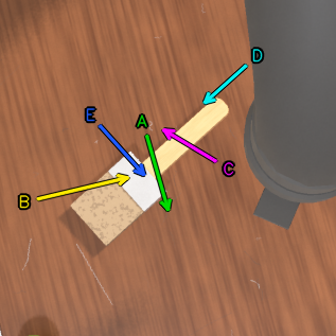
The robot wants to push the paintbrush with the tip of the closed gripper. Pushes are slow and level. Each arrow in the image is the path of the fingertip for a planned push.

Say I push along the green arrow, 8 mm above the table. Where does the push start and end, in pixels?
From (146, 136) to (168, 209)

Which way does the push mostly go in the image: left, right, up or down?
down

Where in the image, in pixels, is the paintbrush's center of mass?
(144, 175)

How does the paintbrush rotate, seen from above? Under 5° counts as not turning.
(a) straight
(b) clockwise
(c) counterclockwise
b
